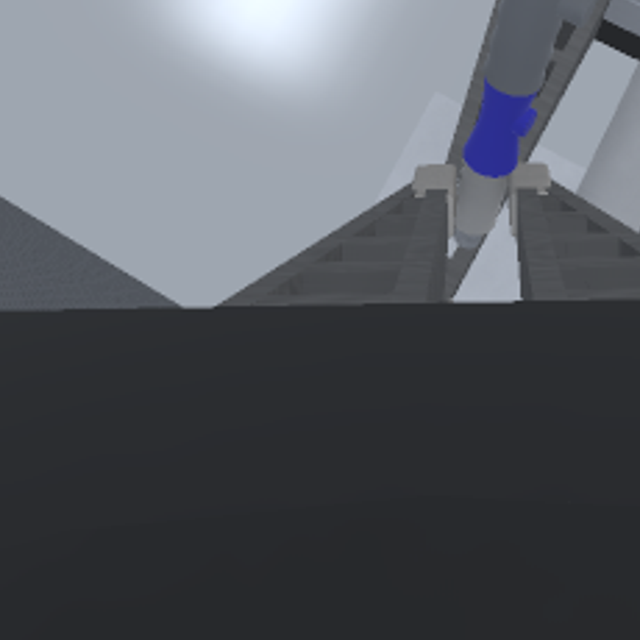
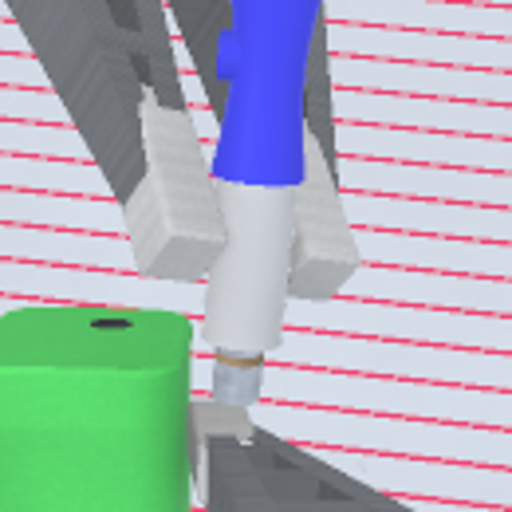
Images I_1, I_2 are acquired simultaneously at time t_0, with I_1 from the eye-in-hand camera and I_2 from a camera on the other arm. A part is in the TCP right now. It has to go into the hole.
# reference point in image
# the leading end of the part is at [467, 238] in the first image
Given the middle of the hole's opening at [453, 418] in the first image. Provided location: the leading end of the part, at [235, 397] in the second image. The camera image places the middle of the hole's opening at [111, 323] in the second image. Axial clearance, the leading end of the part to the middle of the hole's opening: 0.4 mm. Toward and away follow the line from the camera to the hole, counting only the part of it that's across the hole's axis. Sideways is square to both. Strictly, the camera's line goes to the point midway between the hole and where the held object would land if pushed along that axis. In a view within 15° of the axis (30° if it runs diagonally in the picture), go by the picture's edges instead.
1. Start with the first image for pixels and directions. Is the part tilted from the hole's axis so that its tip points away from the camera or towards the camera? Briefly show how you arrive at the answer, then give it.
Tip at [467, 238]
50 mm back along its center line: [525, 33]
If it were straight, that would be at [538, 57]
The difference has a component of 18.2 px away from the camera
At about 5.1 px/mm, that's 18.2 / 5.1 = 3.6 mm
Its rear end leans asin(3.6 / 50) = 4° that way, so its tip points towards the camera
So: towards
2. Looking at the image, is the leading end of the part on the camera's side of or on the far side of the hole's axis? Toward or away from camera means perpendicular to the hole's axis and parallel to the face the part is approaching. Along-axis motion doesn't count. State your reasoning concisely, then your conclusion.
The first image: tip at [467, 238], hole at [453, 418]
The second image: tip at [235, 397], hole at [111, 323]
Let g be the gap along the axis, d the offset away from the first image's camera, and s the offset to the right in the first image
s ≈ -10.1 mm
In the first image it looks 28.6 mm out along the axis: 0.41 g + 0.91 d + 0.06 s = 28.6
In the second image it looks -7.5 mm out along the axis: 0.97 g - 0.25 d - 0.02 s = -7.5
Solving: g = 0.3 mm, d = 32.0 mm
So: far side
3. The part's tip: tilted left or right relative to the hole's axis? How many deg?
right, 4°
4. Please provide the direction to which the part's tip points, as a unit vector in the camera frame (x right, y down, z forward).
[-0.19, 0.66, 0.73]
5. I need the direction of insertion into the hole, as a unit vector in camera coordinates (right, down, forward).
[-0.23, 0.58, 0.78]
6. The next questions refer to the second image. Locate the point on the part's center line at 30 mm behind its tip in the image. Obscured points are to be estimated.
[265, 98]
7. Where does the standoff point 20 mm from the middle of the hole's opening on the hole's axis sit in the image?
[110, 157]
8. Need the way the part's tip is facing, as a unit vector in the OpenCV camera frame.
[-0.06, 0.94, 0.35]
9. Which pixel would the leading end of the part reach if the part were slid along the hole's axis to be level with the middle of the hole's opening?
[235, 401]
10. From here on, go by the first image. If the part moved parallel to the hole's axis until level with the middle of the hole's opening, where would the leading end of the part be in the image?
[466, 239]
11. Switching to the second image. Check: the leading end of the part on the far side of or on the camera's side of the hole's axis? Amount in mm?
camera's side, 30.6 mm
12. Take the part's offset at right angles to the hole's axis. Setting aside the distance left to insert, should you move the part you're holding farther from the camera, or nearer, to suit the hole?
Farther
